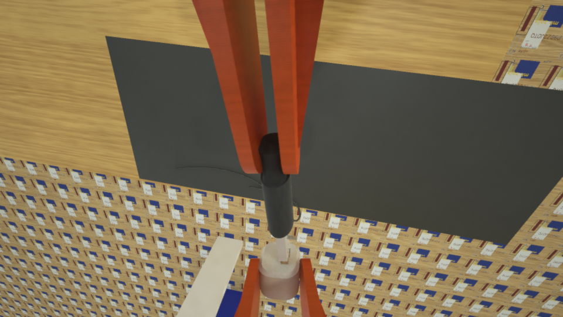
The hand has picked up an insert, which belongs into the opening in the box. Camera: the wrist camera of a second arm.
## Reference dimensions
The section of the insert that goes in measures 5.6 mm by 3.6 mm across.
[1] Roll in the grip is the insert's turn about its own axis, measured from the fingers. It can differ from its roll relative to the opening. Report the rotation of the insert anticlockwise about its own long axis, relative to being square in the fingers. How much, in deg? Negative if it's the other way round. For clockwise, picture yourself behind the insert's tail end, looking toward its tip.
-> 0
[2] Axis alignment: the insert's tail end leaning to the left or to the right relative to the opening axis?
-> left
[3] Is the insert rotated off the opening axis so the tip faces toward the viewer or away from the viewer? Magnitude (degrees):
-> 9 degrees away
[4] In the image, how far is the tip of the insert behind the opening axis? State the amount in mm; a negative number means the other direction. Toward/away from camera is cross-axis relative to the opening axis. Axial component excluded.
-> -5.1
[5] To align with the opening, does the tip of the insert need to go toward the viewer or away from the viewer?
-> away
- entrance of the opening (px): (286, 252)
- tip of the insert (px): (285, 259)
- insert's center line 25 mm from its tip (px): (281, 222)
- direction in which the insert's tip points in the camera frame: [0.08, 0.83, 0.56]
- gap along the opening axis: 1.4 mm
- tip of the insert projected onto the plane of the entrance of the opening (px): (285, 261)
